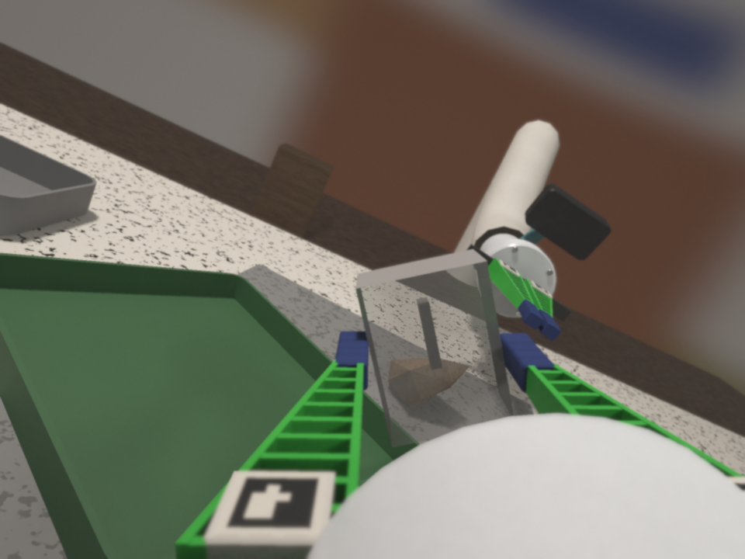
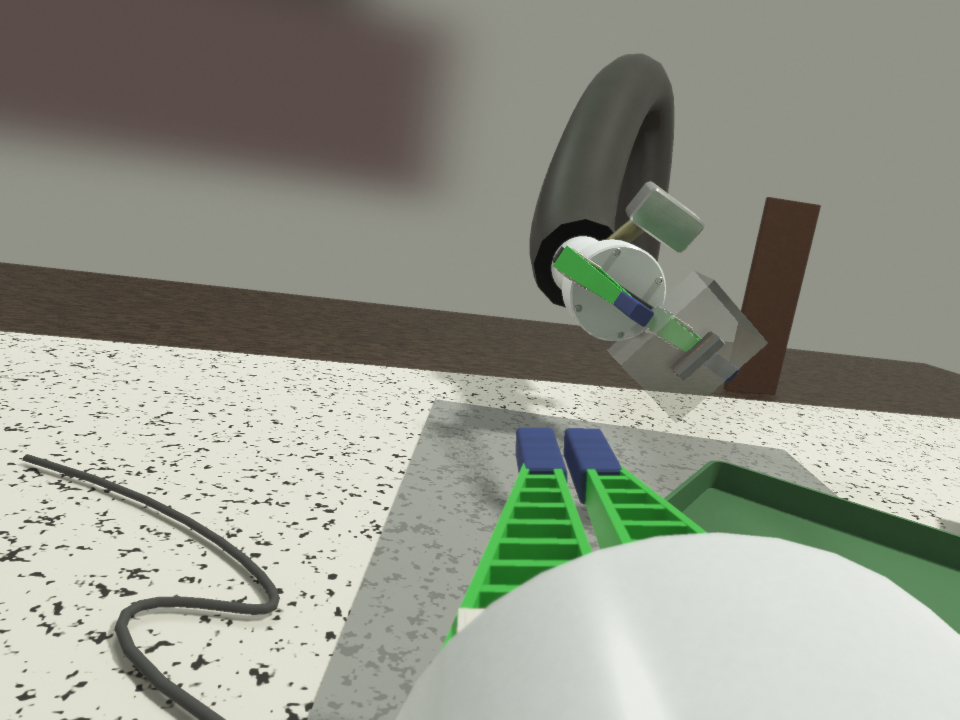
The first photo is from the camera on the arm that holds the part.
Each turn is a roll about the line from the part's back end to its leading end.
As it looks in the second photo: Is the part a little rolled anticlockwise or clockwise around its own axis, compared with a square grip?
Clockwise
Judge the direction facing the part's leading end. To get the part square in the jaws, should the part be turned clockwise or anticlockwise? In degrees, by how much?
Anticlockwise, 13°
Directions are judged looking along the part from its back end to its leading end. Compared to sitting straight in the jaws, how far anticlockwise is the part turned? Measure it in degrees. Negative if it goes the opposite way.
13
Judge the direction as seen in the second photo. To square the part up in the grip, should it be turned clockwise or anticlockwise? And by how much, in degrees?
Anticlockwise, 13°
